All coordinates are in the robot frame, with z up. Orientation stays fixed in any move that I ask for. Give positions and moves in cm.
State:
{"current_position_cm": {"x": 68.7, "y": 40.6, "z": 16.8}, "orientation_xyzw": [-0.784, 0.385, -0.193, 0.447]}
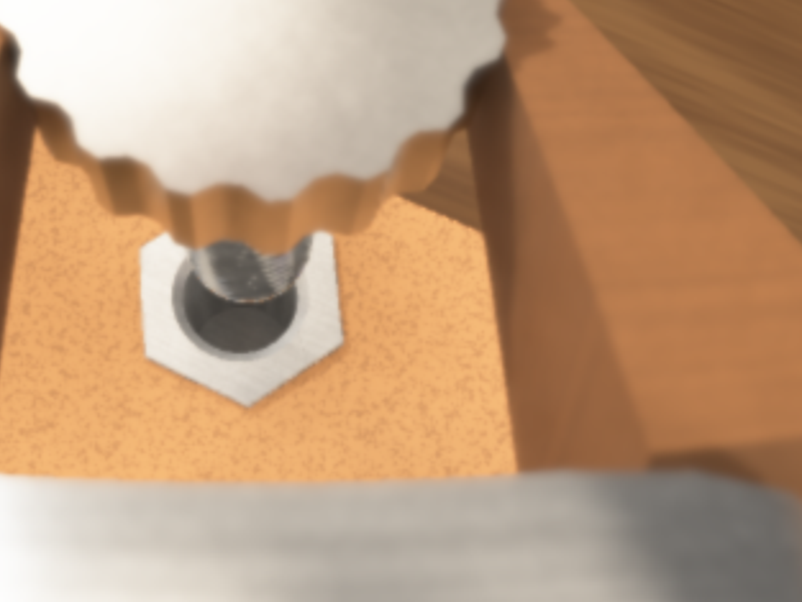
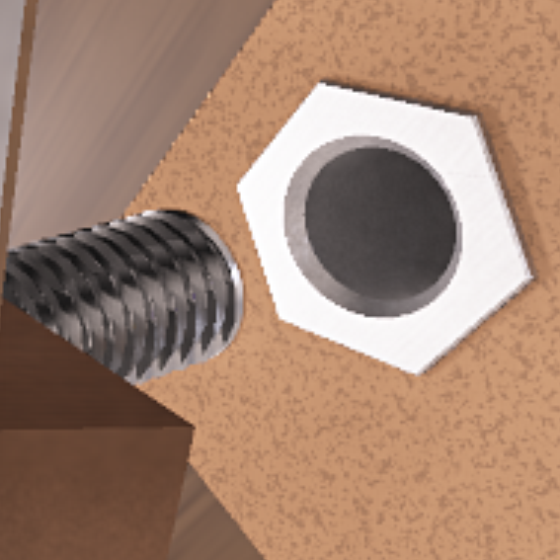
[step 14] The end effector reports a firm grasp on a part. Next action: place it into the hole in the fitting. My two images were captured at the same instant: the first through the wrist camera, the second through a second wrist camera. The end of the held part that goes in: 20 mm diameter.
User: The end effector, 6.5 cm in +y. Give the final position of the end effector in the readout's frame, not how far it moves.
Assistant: {"x": 68.7, "y": 47.1, "z": 16.8}
